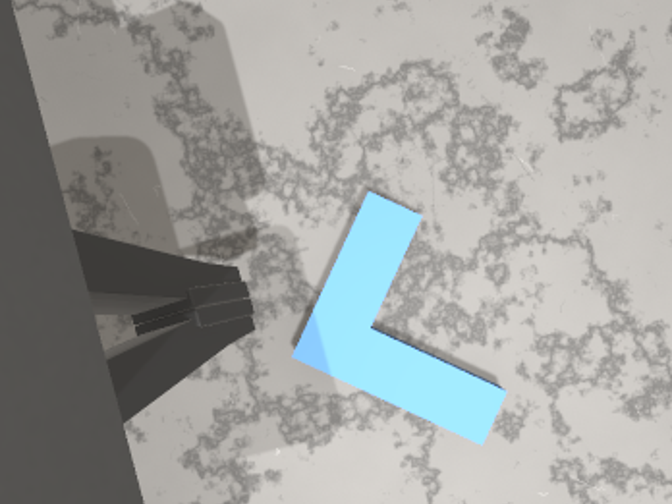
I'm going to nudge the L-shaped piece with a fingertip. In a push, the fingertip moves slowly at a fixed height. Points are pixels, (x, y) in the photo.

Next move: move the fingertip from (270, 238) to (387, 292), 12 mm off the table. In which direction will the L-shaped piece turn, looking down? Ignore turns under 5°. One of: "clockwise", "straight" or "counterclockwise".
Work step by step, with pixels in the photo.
In the photo, it goes mostly right.
The center of mass is at (388, 330).
The push's line passes above the center of mass.
Pushing right, above the center of mass, turns it clockwise.
Answer: clockwise
